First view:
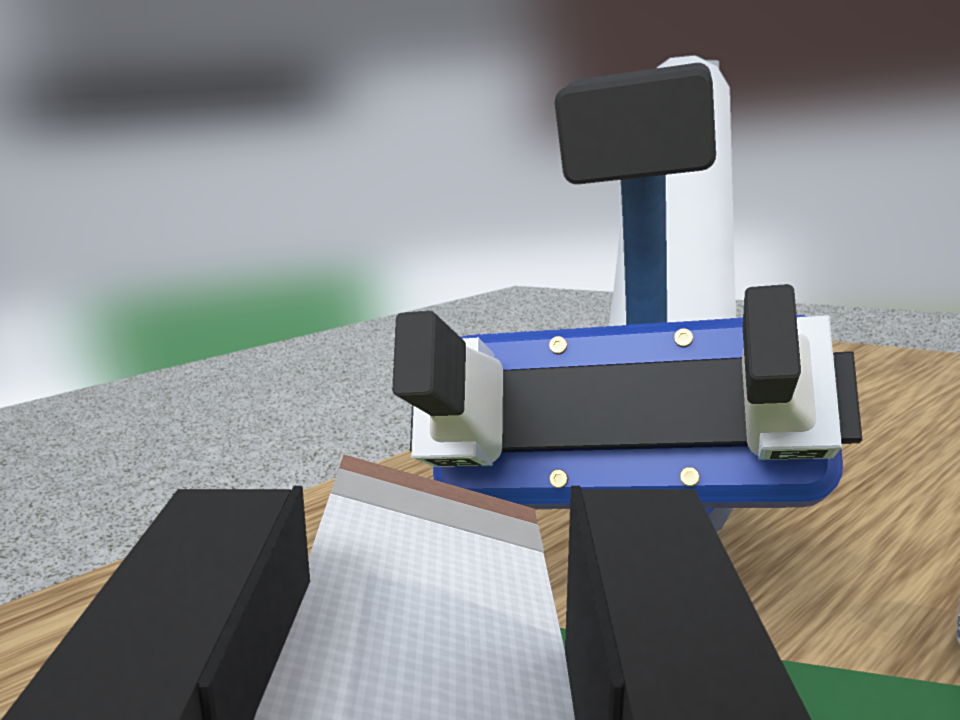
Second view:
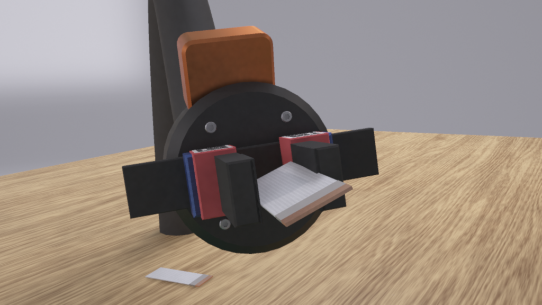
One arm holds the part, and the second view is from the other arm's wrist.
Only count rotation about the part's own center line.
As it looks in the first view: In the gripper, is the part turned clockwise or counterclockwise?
clockwise
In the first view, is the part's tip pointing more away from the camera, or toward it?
away
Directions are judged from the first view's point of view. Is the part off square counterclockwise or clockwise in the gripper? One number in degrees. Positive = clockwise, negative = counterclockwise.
18
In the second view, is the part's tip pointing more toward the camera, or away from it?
toward
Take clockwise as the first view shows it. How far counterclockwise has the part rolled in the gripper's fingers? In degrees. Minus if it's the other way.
-18
